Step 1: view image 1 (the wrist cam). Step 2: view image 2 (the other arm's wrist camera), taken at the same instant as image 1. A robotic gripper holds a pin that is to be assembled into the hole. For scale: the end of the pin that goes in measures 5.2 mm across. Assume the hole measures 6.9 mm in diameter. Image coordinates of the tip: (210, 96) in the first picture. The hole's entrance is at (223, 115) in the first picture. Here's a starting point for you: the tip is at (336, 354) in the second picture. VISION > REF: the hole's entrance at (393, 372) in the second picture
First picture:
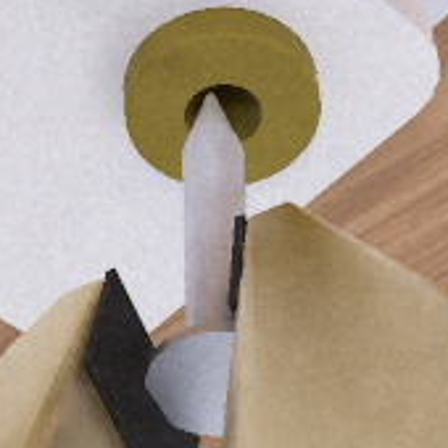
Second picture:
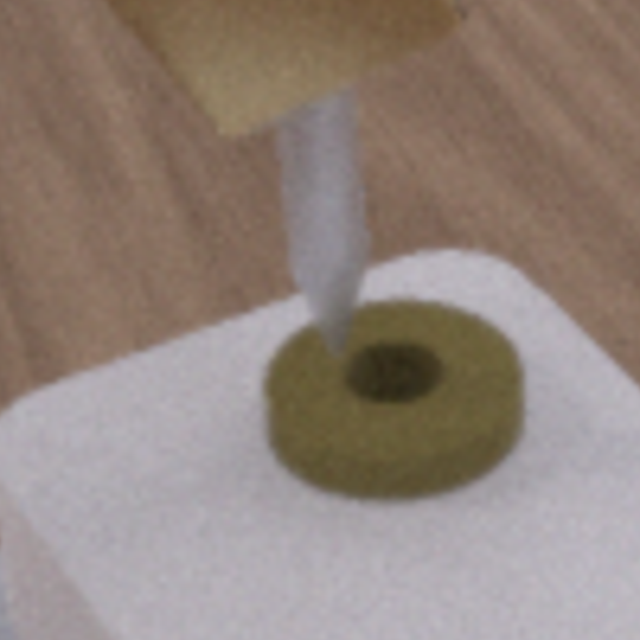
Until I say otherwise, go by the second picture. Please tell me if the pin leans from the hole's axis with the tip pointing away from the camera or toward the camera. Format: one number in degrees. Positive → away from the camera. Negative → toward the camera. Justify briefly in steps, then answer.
Tip at (336, 354)
10 mm back along its center line: (326, 233)
If it were straight, that would be at (326, 230)
The difference has a component of 2.7 px toward the camera
At about 8.82 px/mm, that's 2.7 / 8.82 = 0.3 mm
Its back end leans asin(0.3 / 10) = 2° that way, so its tip points away from the camera
So: +2
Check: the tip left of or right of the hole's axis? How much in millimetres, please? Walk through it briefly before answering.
Tip at (336, 354), hole at (393, 372)
Gap along the axis ≈ 1.8 mm
Pushed straight in, it lands at (337, 375)
Its miss has a component of 55.6 px left
Scale that way ≈ 15.01 px/mm
Offset = 55.6 / 15.01 = 3.7 mm
So: Left, 3.7 mm
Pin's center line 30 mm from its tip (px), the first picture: (220, 346)
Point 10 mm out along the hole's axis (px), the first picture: (230, 189)
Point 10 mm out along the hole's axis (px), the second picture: (385, 250)
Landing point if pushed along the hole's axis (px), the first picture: (209, 84)
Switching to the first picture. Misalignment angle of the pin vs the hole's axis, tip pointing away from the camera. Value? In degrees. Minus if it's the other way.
-1
